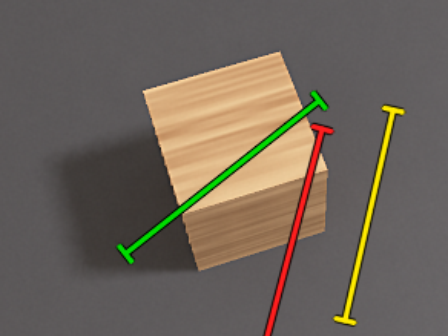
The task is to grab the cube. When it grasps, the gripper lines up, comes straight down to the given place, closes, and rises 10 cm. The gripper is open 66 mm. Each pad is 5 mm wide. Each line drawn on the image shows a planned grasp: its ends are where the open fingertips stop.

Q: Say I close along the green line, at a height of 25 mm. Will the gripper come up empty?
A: No
